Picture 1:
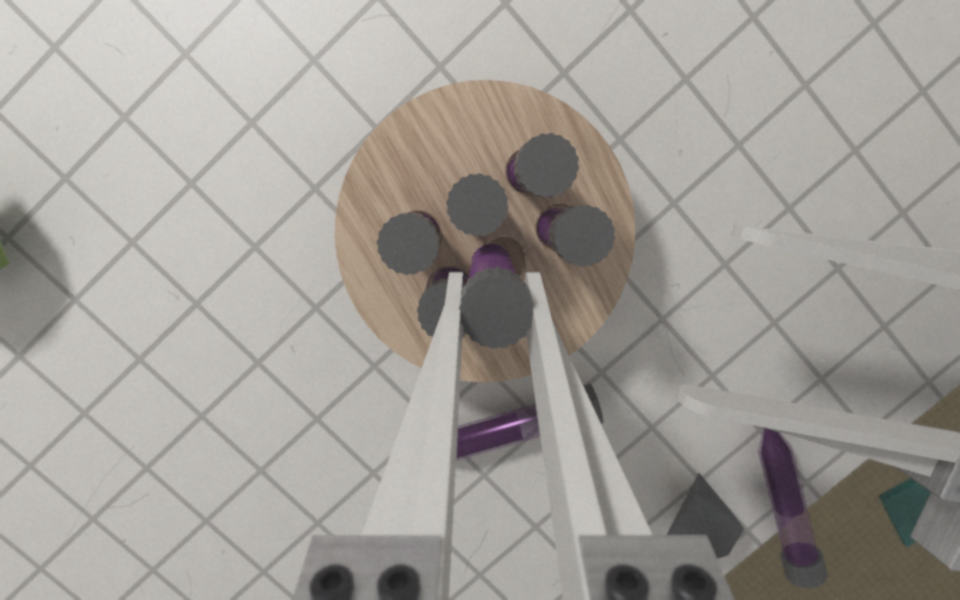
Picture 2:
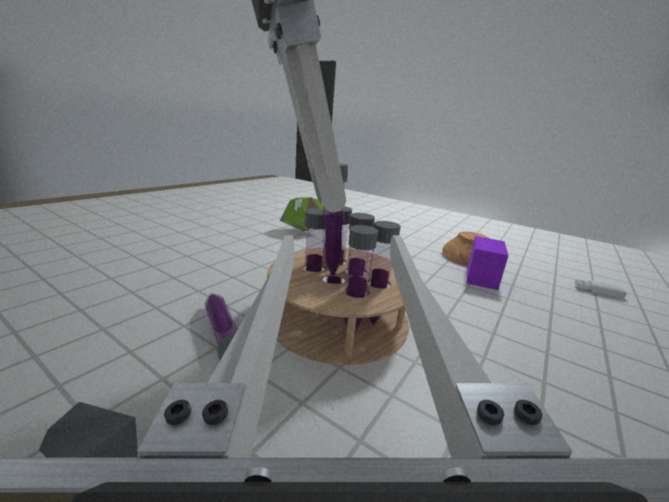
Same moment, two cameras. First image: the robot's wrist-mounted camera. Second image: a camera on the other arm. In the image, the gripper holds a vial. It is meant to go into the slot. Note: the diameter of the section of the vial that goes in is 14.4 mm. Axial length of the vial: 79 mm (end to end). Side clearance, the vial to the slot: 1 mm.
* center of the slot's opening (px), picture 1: (504, 259)
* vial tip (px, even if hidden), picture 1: (490, 258)
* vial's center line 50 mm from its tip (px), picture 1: (493, 286)
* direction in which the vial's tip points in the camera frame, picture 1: [0.00, -0.23, 0.97]
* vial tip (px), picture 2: (332, 275)
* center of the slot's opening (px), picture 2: (333, 278)
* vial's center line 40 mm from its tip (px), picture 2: (333, 222)
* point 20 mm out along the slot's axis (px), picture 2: (336, 252)
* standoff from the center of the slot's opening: 0.03 cm
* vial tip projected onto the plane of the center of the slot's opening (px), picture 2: (332, 275)
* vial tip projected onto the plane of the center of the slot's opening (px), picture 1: (490, 258)
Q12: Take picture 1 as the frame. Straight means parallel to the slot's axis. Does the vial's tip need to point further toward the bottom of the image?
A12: Yes
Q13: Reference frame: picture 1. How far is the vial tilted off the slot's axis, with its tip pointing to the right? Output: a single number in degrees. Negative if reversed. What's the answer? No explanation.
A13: 2
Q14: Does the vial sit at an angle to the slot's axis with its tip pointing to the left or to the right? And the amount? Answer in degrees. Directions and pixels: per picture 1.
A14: right, 2 degrees
